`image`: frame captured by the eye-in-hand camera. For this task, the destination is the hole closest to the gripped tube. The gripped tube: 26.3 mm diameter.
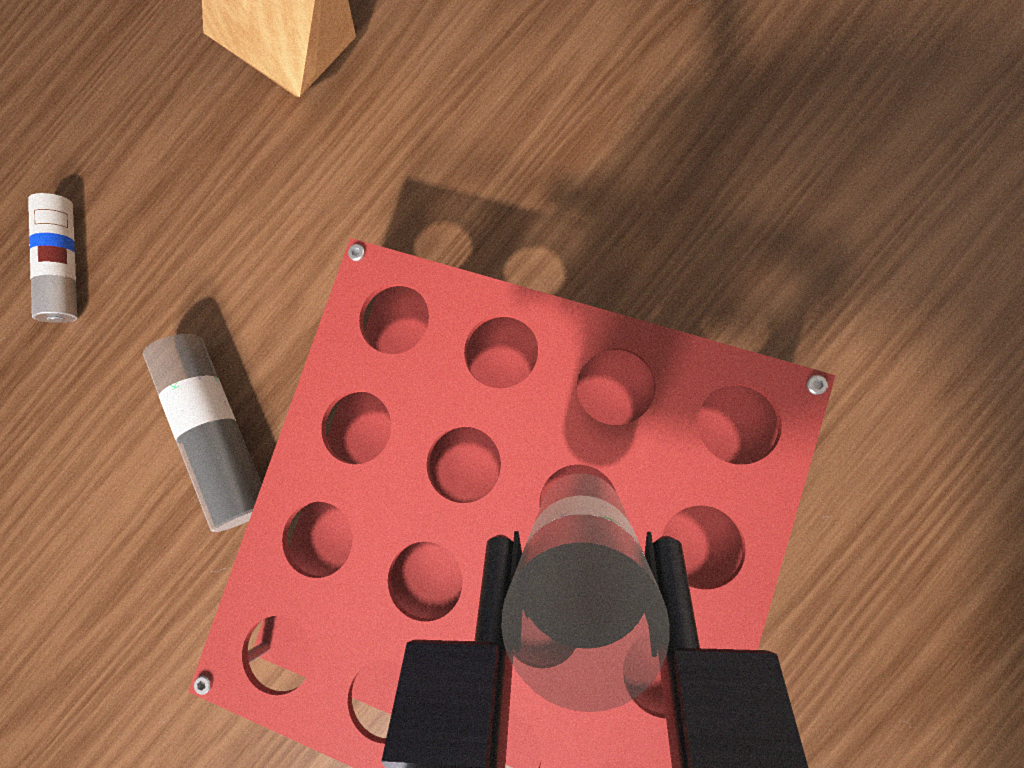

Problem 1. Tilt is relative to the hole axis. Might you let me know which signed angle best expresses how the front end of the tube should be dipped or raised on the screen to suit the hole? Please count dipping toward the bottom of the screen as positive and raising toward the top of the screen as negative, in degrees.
+5°
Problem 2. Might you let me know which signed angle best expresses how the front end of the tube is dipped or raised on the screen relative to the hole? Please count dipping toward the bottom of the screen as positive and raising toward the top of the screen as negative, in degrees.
-5°
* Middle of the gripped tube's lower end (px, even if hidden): (581, 513)
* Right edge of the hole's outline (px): (618, 504)
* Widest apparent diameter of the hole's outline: 81 px
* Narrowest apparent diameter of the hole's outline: 78 px
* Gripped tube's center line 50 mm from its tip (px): (582, 555)
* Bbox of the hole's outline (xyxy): [539, 464, 618, 544]
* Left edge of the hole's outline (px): (539, 503)
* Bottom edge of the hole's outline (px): (579, 544)
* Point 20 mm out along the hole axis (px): (577, 510)
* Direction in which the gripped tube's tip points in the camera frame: [0.12, 0.04, 0.99]
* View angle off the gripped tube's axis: 11 degrees
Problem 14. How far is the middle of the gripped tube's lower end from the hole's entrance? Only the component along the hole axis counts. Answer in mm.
Hard to tell when looking along the axis: probably 11 to 33 mm. A side view would settle it.
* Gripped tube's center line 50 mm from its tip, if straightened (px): (579, 538)
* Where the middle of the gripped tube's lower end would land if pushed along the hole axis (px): (582, 505)
